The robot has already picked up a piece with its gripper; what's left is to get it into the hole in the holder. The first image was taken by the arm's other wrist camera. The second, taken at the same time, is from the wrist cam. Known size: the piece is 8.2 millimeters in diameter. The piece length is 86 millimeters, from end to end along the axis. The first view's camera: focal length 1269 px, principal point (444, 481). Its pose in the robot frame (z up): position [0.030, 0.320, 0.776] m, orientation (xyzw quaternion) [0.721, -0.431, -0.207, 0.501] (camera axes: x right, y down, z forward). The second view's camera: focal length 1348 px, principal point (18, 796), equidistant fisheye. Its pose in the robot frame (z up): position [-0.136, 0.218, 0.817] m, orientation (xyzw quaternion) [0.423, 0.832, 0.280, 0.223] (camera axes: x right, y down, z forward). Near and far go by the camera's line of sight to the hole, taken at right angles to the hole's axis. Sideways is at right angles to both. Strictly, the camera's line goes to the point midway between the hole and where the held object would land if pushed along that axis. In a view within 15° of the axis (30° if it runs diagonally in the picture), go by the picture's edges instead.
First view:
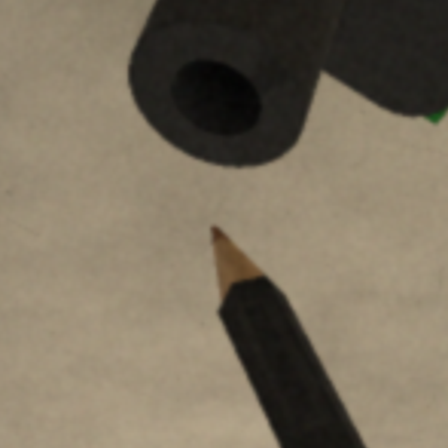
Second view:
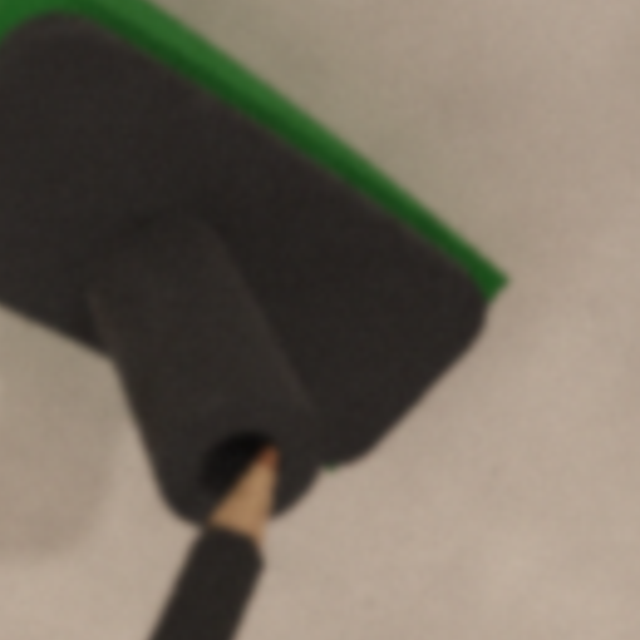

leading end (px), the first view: (213, 227)
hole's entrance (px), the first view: (216, 99)
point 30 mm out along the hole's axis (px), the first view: (145, 280)
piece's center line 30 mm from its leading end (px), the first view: (290, 382)
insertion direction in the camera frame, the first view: [0.15, -0.81, 0.57]
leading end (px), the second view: (271, 451)
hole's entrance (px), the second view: (242, 467)
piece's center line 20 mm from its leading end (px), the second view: (217, 579)
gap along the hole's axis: 10.6 mm
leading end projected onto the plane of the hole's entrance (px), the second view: (246, 397)
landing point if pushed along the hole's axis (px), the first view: (234, 169)
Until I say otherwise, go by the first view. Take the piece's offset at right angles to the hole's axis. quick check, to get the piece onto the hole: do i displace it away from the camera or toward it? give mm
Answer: toward the camera, 9.4 mm
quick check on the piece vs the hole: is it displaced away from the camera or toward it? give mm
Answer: away from the camera, 9.4 mm
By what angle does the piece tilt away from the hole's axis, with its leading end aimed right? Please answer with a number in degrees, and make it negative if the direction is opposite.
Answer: -25
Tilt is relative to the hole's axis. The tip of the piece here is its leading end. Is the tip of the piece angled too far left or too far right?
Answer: Too far left
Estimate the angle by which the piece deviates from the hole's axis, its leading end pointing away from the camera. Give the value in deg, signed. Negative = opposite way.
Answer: +21
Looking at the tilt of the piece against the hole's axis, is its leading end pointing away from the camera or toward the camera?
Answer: away
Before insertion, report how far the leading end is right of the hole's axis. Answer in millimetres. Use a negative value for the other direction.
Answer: +5.0
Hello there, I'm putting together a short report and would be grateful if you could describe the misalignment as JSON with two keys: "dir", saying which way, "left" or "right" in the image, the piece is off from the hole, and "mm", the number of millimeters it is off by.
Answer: {"dir": "right", "mm": 5.0}
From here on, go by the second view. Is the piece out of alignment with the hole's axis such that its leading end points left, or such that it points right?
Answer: right
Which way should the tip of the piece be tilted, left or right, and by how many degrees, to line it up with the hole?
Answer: Left, 32 degrees
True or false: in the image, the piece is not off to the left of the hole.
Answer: True
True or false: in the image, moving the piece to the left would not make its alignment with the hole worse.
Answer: True
